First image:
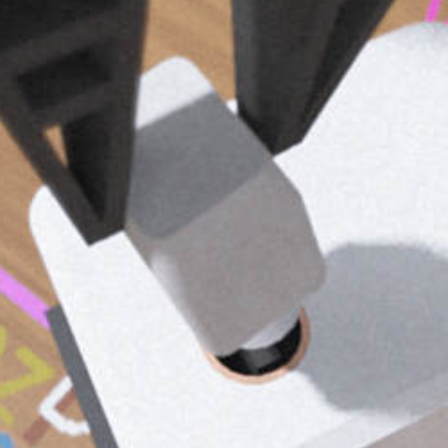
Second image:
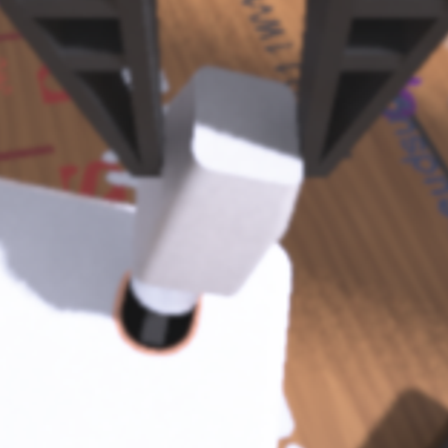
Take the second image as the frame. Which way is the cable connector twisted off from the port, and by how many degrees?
Counterclockwise, 8°

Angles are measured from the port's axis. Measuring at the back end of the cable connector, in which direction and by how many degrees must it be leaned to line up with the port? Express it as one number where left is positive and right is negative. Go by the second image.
+9°

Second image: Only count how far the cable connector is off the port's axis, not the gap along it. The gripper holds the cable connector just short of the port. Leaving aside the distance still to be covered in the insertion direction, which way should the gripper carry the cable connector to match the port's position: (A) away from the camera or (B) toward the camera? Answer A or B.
B

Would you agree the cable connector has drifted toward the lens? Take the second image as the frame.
No

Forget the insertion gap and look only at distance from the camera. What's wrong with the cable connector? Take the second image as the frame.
Too far from the camera.
